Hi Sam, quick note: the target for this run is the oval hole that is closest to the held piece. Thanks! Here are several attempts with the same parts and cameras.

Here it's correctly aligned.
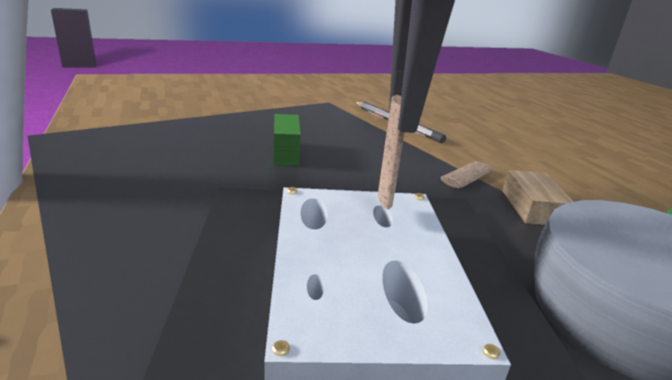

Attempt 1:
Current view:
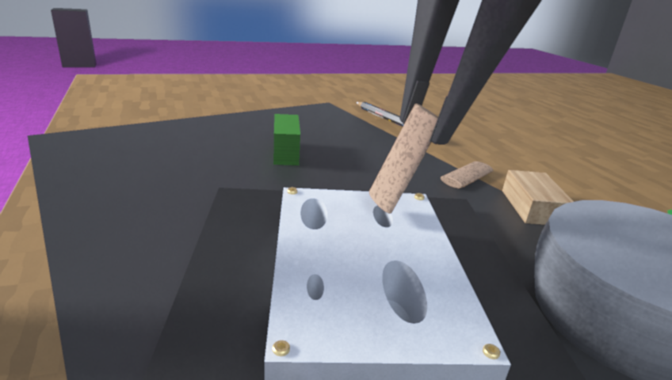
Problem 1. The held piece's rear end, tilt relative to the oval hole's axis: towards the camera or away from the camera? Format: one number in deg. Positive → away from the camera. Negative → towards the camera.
6

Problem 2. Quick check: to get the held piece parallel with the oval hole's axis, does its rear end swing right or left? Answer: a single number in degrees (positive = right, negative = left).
-19

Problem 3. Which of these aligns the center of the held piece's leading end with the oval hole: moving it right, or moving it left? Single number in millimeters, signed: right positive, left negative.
2.8

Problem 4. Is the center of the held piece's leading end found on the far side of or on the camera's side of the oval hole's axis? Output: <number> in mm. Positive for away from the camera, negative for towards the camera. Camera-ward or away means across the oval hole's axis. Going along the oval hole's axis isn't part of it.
-1.1

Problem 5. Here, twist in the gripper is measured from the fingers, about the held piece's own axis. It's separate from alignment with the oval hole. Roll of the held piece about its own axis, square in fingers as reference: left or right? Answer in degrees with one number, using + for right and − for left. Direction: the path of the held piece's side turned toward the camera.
0

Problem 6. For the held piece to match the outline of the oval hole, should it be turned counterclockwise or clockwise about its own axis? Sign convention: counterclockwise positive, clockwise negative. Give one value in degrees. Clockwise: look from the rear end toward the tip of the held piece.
-27
